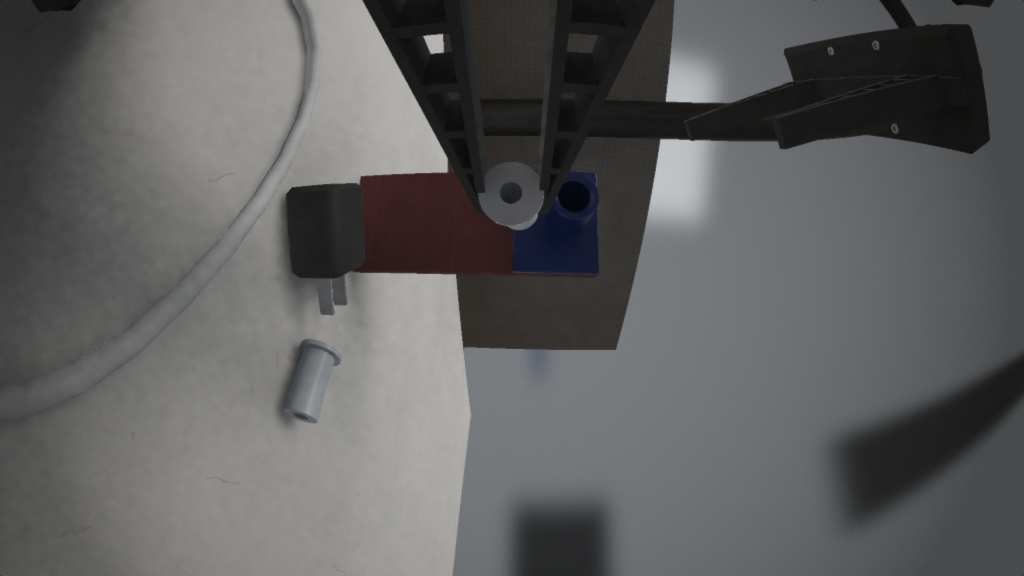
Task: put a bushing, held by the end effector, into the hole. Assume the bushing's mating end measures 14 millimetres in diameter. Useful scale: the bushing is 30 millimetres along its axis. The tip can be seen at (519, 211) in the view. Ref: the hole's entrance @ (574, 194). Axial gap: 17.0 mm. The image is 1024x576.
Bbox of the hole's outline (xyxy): [558, 179, 591, 210]
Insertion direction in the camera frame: [0.01, 0.12, 0.99]
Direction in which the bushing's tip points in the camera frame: [0.10, -0.03, 0.99]
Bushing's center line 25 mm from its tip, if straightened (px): (519, 184)
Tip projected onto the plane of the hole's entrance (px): (518, 224)
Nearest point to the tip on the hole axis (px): (581, 178)
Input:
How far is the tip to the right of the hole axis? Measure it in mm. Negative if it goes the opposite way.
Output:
-19.7
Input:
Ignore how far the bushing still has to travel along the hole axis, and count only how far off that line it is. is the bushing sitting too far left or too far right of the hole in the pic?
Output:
too far left
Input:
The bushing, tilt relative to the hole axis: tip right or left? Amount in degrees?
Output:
Right, 3°
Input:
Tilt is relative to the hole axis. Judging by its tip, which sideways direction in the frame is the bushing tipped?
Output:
Right
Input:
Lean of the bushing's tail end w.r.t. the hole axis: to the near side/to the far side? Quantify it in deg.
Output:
Near side, 9°
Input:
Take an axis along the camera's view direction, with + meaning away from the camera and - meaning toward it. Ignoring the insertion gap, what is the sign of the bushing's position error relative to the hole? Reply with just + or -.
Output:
-
